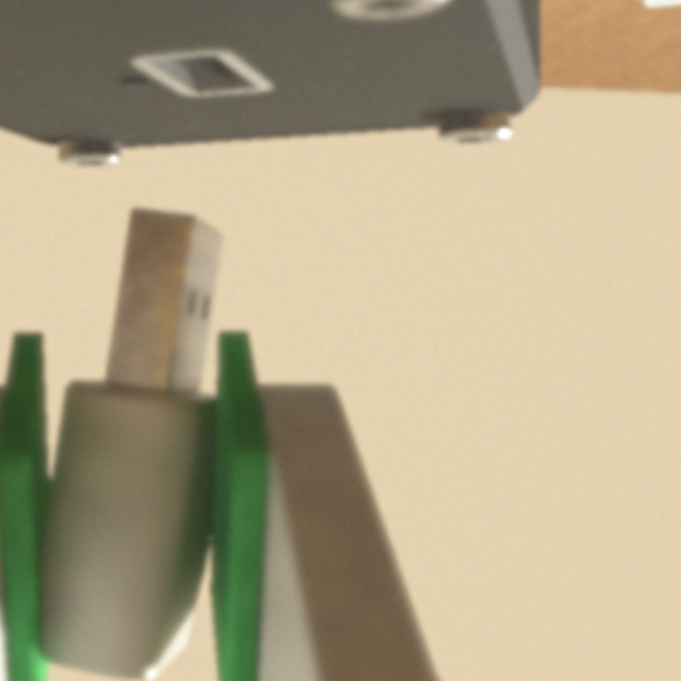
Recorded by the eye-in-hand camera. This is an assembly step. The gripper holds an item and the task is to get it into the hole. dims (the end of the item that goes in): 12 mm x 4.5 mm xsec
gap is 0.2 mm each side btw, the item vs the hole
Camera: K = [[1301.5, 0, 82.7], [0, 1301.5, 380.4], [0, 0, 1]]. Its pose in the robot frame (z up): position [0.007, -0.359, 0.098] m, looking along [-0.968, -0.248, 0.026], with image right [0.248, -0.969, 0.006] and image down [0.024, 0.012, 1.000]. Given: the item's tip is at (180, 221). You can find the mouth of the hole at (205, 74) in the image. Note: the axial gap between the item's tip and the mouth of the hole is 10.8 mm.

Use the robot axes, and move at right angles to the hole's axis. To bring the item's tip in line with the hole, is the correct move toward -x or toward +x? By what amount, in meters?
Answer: 0.0019 m -x

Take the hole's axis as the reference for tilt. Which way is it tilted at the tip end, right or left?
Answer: right

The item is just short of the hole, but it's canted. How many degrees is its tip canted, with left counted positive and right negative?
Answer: -9°

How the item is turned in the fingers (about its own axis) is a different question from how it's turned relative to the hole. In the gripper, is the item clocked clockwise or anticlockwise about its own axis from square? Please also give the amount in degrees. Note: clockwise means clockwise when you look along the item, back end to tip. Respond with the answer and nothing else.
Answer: 14° anticlockwise

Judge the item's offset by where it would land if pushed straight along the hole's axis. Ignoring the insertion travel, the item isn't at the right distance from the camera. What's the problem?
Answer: It's too close to the camera.

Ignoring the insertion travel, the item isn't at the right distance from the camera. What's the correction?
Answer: Move it farther from the camera.

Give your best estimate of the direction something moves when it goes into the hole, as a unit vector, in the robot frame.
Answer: [0.00, 0.00, -1.00]

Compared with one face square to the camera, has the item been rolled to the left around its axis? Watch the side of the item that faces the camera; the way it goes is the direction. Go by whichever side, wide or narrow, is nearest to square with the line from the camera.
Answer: Yes

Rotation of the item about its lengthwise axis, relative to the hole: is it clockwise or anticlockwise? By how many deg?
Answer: 6° clockwise

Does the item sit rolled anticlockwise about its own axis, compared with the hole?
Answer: No

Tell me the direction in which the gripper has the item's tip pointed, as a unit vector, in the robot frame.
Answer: [0.05, -0.15, -0.99]

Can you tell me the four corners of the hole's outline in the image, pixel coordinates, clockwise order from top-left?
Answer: (144, 60), (214, 53), (260, 87), (197, 92)

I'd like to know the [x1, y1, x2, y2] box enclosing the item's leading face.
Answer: [129, 206, 225, 234]

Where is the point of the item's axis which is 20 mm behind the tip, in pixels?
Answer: (137, 499)

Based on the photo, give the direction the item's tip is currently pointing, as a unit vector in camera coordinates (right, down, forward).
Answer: [0.15, -0.99, -0.04]

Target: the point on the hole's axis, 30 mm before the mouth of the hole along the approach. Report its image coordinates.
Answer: (206, 488)

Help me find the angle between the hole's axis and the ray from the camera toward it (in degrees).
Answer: 78

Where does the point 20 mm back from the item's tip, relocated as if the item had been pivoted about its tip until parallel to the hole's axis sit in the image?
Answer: (181, 503)

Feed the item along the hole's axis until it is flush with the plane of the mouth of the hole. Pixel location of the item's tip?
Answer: (179, 67)
